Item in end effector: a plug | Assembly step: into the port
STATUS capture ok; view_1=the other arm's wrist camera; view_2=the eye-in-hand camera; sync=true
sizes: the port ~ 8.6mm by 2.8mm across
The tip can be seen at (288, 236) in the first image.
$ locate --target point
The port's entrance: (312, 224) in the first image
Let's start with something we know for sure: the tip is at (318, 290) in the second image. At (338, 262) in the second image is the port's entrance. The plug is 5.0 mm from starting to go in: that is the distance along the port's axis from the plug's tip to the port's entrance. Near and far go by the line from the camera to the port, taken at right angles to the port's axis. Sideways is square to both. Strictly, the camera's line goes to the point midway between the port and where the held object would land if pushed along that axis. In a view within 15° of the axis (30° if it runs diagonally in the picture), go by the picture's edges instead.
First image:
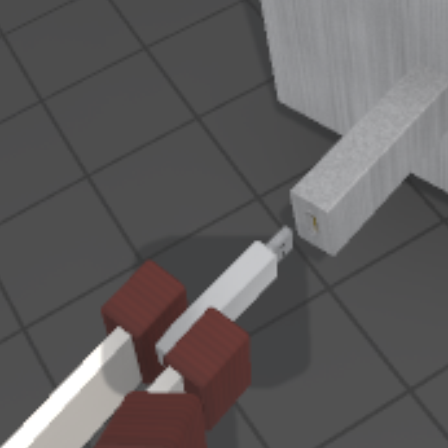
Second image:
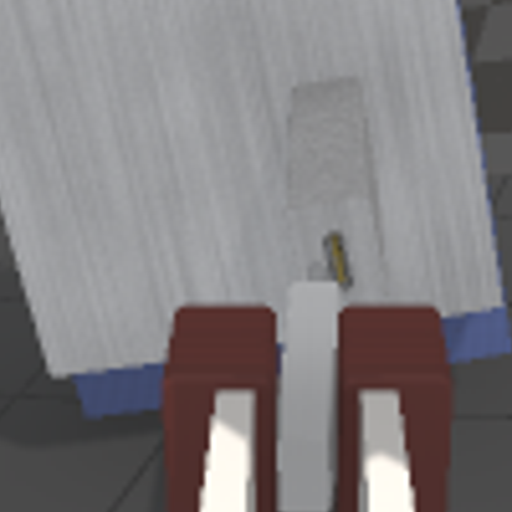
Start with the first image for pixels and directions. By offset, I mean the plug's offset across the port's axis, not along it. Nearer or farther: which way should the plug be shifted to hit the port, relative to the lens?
Nearer

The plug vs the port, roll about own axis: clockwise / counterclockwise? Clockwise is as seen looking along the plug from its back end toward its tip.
Clockwise

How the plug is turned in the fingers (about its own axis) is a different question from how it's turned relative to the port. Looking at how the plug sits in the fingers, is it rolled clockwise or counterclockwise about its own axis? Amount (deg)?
Counterclockwise, 1°
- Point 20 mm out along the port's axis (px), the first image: (253, 287)
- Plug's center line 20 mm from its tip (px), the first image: (227, 298)
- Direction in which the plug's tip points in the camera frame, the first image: [0.58, -0.64, 0.50]
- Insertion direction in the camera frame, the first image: [0.55, -0.65, 0.52]
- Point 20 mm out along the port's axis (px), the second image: (340, 341)
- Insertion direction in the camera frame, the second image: [0.01, -0.31, 0.95]
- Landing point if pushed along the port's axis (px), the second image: (318, 272)
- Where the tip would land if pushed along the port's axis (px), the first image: (303, 221)

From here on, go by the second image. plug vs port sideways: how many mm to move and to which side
2.5 mm, right

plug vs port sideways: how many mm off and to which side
2.5 mm, left

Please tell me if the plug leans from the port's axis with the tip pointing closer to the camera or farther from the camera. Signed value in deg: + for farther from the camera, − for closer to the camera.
-1

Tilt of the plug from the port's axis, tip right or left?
Right

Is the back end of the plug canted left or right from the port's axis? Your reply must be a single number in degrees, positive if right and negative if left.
-2
